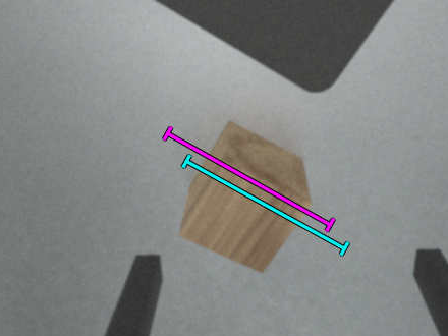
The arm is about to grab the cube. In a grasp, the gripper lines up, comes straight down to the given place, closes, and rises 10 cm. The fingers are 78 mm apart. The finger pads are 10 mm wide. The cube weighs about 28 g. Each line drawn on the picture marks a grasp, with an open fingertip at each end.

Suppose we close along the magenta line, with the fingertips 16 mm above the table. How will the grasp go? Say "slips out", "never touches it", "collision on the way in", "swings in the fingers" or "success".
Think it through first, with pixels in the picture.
Open fingertips: (167, 133) and (330, 224)
Way in: clear.
The fingers overlap it by 20 mm from their tips.
Width at the pads: 36 mm
Once gripped, the pads press on it head-on.
Weight: about 28 g
Center of mass: (245, 194), 6 mm horizontally from the middle of where it's gripped
The pads can hold that.
Answer: success
